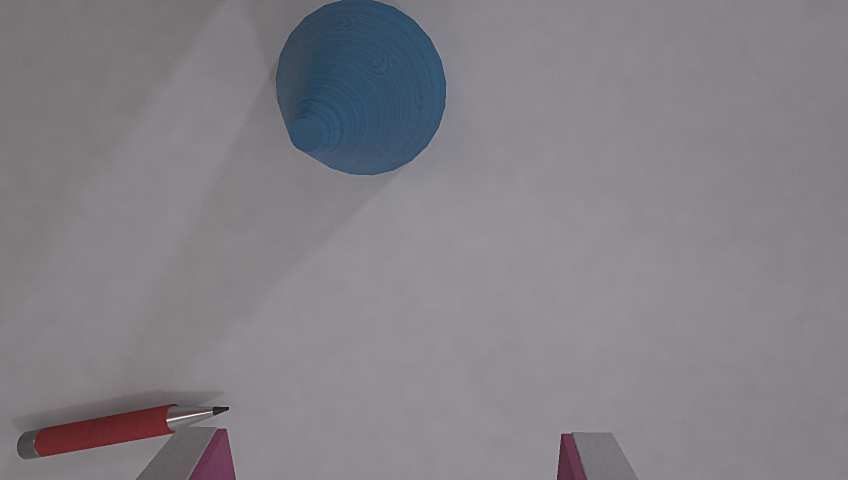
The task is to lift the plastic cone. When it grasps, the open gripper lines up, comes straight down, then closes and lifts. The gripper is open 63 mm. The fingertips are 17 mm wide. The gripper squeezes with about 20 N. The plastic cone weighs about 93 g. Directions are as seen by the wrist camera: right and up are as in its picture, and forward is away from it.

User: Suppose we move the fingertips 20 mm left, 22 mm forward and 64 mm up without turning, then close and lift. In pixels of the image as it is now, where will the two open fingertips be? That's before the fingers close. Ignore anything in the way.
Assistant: (182, 152) and (449, 151)

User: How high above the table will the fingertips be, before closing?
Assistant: 83 mm

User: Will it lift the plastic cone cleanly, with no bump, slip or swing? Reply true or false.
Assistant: true
